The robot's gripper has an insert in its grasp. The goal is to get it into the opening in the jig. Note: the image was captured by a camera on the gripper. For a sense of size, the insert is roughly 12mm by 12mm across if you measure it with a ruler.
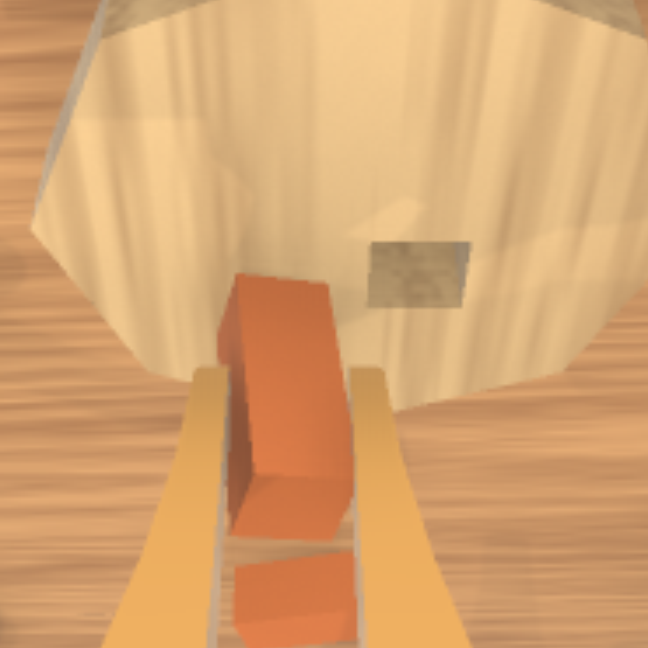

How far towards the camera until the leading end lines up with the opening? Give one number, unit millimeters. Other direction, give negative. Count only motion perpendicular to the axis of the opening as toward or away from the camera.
4.5
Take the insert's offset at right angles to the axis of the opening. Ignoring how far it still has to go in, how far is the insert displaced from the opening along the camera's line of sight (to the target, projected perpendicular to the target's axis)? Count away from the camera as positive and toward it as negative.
+4.5 mm
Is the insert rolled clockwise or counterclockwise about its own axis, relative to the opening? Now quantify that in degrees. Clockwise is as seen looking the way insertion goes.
Clockwise, 15°
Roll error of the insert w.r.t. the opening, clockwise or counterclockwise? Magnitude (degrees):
Clockwise, 15°
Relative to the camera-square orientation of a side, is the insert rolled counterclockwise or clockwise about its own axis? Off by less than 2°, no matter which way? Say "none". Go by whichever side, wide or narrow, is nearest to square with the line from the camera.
Clockwise
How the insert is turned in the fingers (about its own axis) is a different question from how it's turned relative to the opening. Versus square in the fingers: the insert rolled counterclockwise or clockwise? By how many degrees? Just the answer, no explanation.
Clockwise, 15°
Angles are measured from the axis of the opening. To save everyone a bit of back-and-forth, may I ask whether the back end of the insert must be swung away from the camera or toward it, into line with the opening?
Away
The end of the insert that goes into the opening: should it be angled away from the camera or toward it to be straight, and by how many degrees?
Toward the camera, 3°
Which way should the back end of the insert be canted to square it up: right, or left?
It should be canted left.
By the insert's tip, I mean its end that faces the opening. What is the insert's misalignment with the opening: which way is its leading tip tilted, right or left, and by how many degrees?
Left, 6 degrees
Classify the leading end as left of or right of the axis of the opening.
Left
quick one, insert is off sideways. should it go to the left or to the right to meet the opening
to the right
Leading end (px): [271, 310]
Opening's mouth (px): [417, 275]
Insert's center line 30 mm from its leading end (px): [294, 508]
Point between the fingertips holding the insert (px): [289, 384]
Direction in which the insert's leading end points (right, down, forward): [-0.10, -0.67, 0.74]
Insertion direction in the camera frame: [0.00, -0.71, 0.71]
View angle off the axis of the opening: 49°
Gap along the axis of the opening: 1.1 mm
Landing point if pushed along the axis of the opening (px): [271, 303]
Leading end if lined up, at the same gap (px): [418, 282]
